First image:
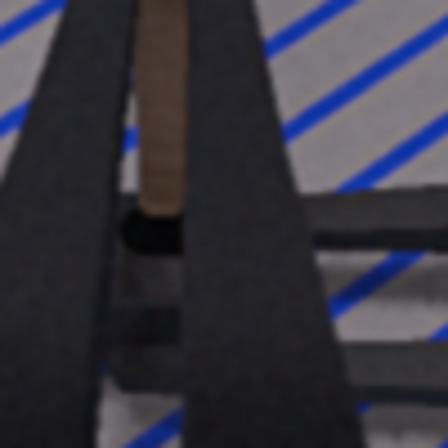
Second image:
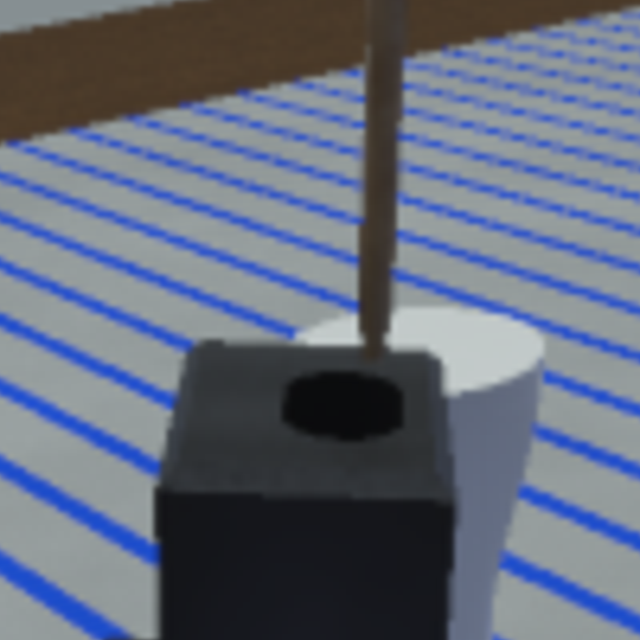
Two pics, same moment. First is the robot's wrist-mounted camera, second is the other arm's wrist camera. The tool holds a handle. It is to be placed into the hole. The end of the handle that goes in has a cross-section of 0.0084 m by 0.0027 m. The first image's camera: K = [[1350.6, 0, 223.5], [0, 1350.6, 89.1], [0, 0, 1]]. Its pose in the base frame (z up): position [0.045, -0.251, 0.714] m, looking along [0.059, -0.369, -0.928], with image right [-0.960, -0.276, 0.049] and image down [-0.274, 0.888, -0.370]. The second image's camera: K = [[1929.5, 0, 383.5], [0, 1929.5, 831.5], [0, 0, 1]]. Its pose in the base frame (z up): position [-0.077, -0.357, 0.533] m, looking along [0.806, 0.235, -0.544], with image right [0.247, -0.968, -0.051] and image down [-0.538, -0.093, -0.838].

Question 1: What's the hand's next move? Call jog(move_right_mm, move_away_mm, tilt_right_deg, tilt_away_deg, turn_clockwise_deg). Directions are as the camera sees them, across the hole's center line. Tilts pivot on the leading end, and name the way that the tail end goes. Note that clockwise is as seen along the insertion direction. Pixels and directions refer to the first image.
jog(-0.1, -2.1, 0, 0, 0)
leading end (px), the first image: (162, 211)
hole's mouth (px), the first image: (161, 231)
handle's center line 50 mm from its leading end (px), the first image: (162, 81)
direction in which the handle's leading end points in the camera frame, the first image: [-0.04, 0.46, 0.89]
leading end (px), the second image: (372, 352)
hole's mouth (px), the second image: (343, 404)
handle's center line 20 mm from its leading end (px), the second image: (383, 82)
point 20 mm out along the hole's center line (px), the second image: (352, 143)
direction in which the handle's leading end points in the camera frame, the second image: [-0.04, 0.84, 0.54]
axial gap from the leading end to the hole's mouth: 4 mm
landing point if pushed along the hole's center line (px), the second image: (370, 405)
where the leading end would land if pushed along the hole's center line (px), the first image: (161, 220)
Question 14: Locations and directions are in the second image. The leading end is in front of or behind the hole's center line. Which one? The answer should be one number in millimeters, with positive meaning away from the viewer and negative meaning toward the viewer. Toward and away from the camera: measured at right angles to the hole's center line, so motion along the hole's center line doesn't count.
0
